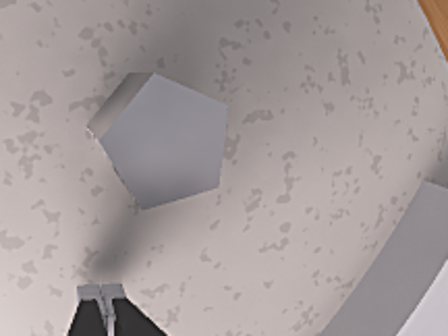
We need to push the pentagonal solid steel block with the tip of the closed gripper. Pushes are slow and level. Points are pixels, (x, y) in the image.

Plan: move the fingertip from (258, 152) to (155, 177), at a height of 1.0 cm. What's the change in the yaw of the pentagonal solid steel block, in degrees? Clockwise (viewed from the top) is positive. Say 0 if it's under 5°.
46
